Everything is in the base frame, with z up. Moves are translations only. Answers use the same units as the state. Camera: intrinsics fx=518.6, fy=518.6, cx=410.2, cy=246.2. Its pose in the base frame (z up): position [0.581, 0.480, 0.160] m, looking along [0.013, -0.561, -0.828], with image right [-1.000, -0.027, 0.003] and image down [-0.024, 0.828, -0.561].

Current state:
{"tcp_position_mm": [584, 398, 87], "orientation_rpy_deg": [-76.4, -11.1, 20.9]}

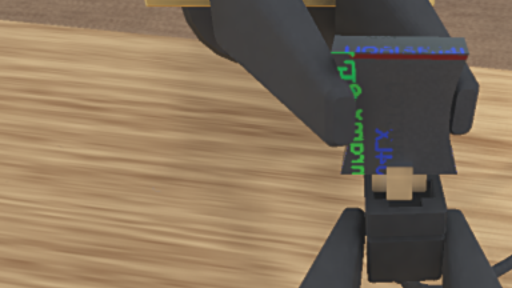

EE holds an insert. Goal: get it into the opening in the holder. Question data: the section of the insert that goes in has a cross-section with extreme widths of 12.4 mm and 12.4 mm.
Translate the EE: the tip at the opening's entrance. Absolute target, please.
[583, 396, 84]
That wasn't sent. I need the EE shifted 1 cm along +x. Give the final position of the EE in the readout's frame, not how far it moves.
[594, 398, 87]
